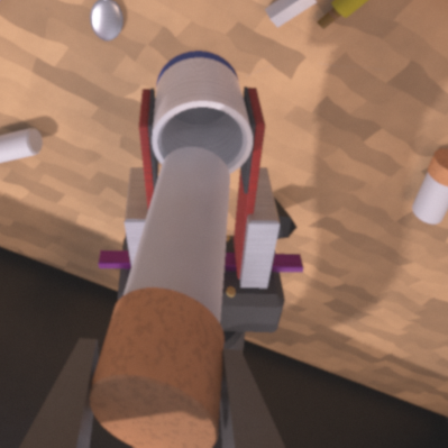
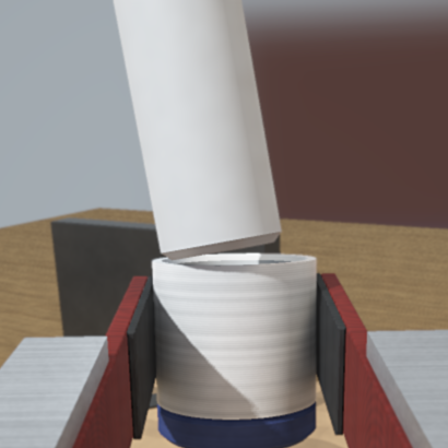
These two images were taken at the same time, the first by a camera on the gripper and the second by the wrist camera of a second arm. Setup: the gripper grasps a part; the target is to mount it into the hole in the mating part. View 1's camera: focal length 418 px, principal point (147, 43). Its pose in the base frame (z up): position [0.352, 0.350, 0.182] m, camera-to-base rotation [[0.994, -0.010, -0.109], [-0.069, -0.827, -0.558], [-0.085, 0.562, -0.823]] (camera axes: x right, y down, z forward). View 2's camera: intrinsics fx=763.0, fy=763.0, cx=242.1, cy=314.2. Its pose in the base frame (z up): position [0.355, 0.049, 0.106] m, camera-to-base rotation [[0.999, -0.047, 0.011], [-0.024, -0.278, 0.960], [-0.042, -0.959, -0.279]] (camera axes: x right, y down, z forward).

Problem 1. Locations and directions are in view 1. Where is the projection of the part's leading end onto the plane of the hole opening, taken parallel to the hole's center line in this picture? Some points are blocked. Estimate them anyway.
(195, 167)

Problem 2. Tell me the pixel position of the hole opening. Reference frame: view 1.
(201, 142)

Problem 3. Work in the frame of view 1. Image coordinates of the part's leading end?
(195, 171)

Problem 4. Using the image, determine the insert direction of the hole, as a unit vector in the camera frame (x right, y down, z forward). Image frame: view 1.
[0.06, -0.44, 0.89]

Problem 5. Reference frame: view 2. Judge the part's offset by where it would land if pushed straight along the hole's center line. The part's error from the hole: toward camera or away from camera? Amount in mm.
Toward camera, 12.2 mm.

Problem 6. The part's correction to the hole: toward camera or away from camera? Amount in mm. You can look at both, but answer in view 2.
Away from camera, 12.2 mm.

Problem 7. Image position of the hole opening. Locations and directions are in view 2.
(234, 259)

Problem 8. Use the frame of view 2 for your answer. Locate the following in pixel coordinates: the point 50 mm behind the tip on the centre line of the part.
(181, 21)

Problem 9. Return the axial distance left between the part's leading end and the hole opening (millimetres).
2.7 mm

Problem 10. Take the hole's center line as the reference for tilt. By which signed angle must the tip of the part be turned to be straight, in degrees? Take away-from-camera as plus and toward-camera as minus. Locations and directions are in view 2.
+2.7°

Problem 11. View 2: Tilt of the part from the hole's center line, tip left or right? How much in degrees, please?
right, 9.2°

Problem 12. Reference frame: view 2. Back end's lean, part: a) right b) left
b

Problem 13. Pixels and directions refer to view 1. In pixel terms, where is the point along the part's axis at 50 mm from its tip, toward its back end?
(174, 287)

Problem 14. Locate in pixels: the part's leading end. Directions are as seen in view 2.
(222, 251)

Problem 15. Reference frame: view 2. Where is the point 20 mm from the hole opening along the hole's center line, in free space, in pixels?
(232, 173)

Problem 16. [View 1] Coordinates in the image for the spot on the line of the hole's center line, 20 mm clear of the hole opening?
(205, 180)

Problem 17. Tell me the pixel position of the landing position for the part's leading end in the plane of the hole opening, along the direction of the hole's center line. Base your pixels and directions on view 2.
(223, 263)

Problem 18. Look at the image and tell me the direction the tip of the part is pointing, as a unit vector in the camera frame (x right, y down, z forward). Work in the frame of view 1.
[0.23, -0.40, 0.89]
